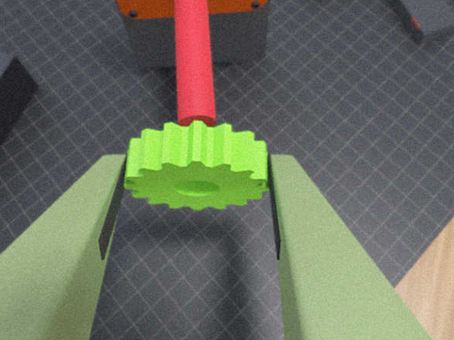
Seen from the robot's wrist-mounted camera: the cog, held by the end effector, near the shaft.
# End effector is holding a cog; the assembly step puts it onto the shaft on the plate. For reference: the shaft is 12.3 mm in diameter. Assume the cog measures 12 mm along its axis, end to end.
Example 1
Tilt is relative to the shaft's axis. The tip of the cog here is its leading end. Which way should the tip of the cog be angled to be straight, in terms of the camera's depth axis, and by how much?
Toward the camera, 3°

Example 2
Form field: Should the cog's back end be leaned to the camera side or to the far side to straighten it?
The back end should be leaned 3° to the far side.

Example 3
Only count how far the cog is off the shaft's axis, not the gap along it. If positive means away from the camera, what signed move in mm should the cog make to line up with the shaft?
+2.8 mm

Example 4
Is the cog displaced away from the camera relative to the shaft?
No

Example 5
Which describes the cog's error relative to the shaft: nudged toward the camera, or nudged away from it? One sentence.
It's nudged toward the camera.

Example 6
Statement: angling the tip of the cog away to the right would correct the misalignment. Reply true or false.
false

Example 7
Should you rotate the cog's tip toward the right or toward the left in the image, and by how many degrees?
Toward the left, 5°

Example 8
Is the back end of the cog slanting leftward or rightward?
It slants leftward.
